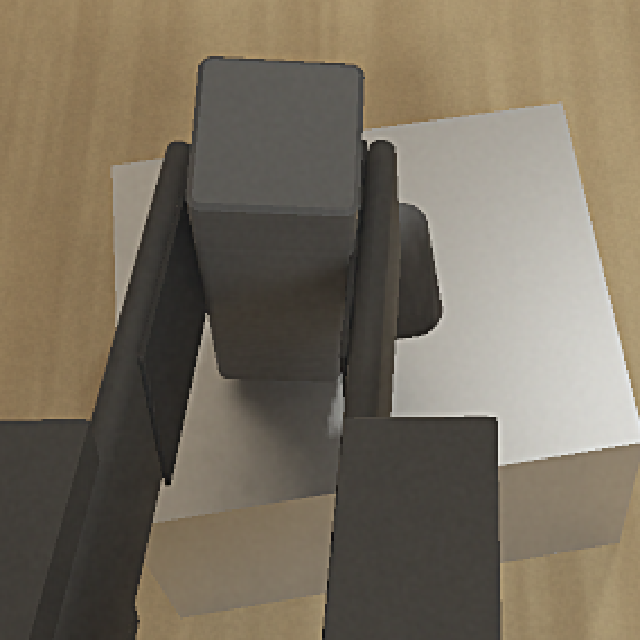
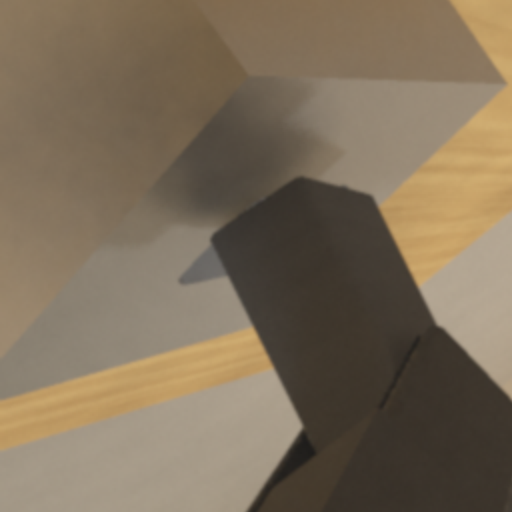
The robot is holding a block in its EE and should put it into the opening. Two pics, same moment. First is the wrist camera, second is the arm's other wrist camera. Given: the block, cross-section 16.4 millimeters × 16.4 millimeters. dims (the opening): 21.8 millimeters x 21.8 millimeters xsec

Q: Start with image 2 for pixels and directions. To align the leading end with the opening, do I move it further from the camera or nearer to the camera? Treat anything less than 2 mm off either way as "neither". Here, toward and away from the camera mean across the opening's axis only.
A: further
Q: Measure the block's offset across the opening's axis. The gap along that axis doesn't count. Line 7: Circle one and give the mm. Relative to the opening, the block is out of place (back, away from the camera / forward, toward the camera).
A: Forward, toward the camera, 12.5 mm
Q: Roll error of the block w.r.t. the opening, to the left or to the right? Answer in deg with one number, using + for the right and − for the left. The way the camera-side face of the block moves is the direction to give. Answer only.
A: +9
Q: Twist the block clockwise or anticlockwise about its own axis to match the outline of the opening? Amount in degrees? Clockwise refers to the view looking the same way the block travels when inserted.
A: anticlockwise, 9°
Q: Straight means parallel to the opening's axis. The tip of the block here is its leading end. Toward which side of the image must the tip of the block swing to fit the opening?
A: Left
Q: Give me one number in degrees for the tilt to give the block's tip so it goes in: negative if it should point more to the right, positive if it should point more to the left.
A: +10°
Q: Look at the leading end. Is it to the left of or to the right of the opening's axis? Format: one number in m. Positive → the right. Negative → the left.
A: +0.0045
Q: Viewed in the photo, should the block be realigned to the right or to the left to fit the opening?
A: Left
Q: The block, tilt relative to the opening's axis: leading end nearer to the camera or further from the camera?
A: further
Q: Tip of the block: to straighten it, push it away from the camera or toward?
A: Toward
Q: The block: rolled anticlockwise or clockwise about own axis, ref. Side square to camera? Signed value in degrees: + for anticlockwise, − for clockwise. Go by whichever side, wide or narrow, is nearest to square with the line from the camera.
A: +30
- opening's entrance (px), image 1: (359, 275)
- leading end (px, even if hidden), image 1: (283, 322)
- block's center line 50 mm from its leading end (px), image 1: (279, 183)
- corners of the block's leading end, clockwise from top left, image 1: (230, 267), (341, 271), (336, 379), (222, 375)
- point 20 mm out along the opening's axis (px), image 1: (348, 203)
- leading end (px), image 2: (293, 213)
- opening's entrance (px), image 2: (266, 234)
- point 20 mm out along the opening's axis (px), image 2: (353, 349)
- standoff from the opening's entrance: 0.0034 m
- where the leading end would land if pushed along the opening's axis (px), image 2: (277, 192)
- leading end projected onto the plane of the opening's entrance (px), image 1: (285, 333)
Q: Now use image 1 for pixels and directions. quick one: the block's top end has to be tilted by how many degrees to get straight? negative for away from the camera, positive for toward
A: -10°
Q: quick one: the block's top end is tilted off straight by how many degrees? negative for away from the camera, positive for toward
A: +10°
